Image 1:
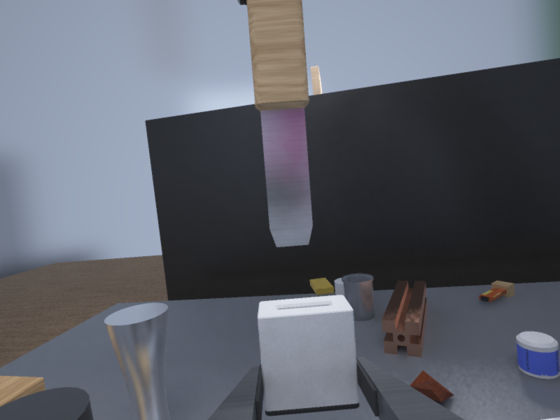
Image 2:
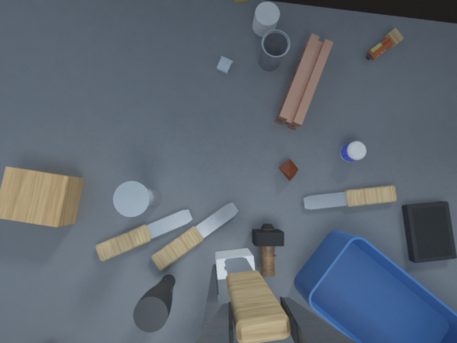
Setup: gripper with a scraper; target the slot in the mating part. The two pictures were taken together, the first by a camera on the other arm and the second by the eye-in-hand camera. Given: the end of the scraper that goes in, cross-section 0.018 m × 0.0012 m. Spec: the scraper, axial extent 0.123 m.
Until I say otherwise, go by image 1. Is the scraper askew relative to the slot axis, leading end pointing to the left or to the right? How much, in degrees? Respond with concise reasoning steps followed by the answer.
Leading end at (292, 245)
50 mm back along its center line: (283, 125)
If it were straight, that would be at (283, 125)
The difference has a component of 0.0 px to the right
At about 2.43 px/mm, that's 0.0 / 2.43 = 0.0 mm
Its tail end leans asin(0.0 / 50) = 0° that way
Answer: 0°
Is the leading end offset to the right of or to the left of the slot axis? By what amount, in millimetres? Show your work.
Leading end at (292, 245), slot at (303, 305)
Gap along the axis ≈ 21.0 mm
Pushed straight in, it lands at (296, 294)
Its miss has a component of 6.4 px to the left
Scale that way ≈ 2.47 px/mm
Offset = 6.4 / 2.47 = 2.6 mm
Answer: 2.6 mm left
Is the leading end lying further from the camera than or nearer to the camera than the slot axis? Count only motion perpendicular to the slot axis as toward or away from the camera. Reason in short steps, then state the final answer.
Image 1: leading end at (292, 245), slot at (303, 305)
Image 2: leading end at (234, 258), slot at (235, 267)
Let g be the gap along the axis, d the offset away from image 1's camera, and s the offset to the right in image 1
s ≈ -2.6 mm
In image 1 it looks 24.3 mm out along the axis: 0.94 g + 0.34 d = 24.3
In image 2 it looks -7.3 mm out along the axis: 0.27 g - 0.91 d + 0.31 s = -7.3
Solving: g = 21.0 mm, d = 13.4 mm
Answer: further
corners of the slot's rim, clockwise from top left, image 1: (277, 305), (328, 301), (330, 304), (277, 309)
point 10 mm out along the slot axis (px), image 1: (301, 279)
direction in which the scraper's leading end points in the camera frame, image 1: [0.08, 1.00, 0.06]
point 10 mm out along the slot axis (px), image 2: (236, 270)
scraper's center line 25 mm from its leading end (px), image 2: (237, 265)
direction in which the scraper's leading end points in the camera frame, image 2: [-0.07, 0.08, 0.99]
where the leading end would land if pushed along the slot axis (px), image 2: (232, 252)
